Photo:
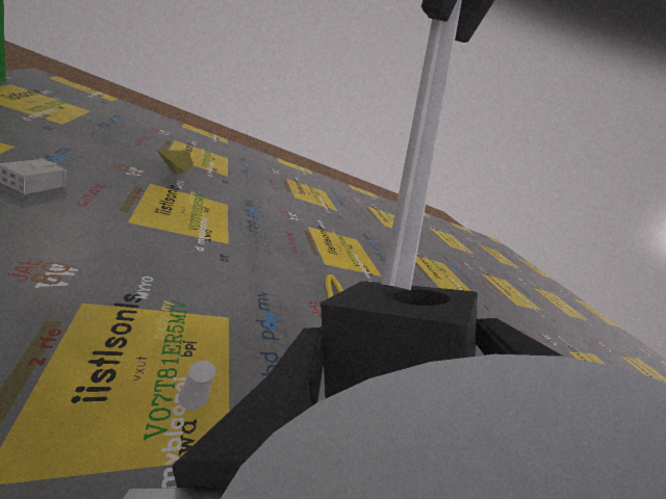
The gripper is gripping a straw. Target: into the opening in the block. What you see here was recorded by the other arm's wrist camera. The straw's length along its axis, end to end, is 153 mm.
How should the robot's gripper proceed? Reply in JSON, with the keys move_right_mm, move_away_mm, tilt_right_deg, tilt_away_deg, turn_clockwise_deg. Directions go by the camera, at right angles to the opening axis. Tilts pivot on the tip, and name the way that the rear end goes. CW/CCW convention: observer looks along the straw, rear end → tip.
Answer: {"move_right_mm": 7.9, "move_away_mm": -0.1, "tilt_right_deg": -10, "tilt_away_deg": -19, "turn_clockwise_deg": 0}
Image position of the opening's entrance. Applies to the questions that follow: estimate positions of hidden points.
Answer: (420, 296)
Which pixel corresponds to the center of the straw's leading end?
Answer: (395, 287)
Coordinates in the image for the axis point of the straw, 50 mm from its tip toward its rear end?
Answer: (421, 150)
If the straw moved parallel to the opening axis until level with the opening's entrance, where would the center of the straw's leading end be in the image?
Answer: (395, 296)
